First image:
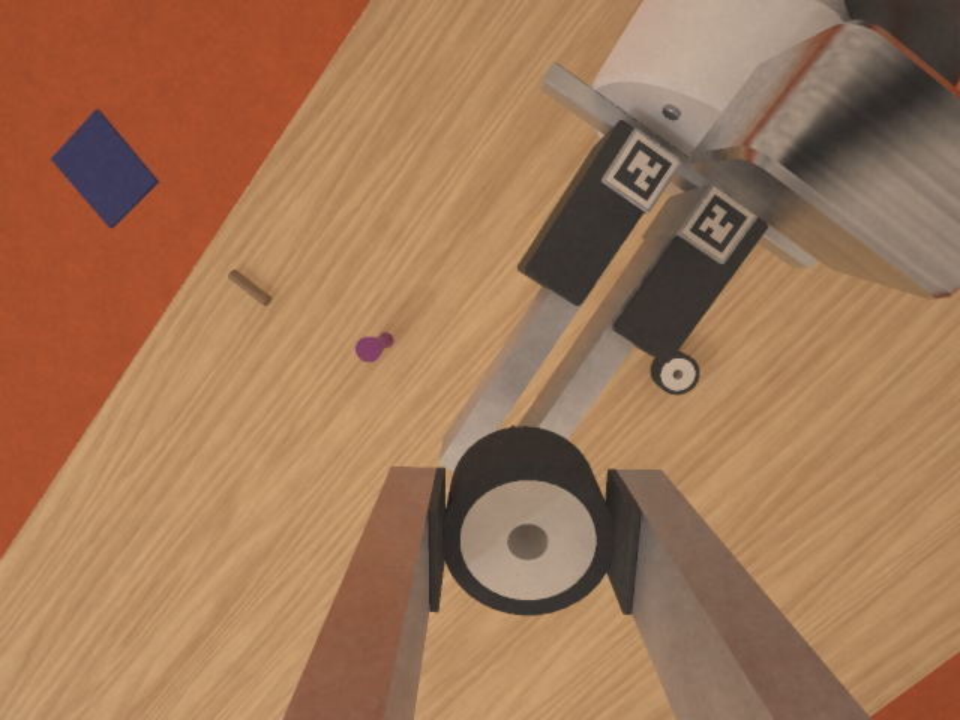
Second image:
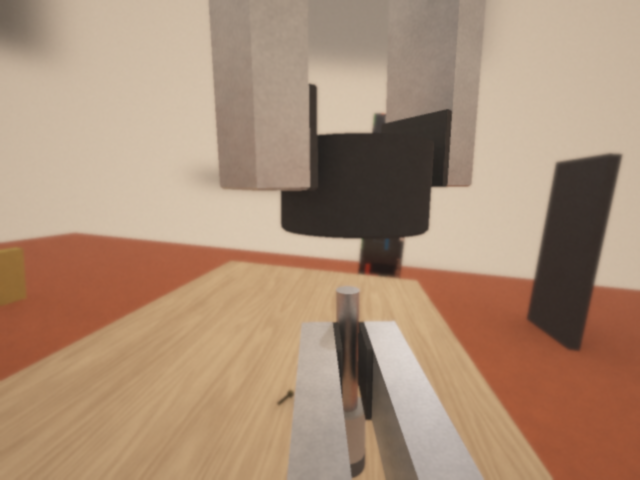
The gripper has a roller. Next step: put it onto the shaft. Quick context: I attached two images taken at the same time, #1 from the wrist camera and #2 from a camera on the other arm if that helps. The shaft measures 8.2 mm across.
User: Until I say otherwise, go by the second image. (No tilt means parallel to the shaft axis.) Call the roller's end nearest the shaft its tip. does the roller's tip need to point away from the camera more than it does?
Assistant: yes
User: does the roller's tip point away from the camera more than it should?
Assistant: no
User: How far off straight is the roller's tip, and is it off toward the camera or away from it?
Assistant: 2°, toward the camera
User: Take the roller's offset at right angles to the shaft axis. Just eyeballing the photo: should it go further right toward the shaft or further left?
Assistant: It should go further left.
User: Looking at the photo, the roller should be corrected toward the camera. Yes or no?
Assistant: No
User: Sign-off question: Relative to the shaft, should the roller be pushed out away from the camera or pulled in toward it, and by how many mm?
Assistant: Out away from the camera, 22.6 mm
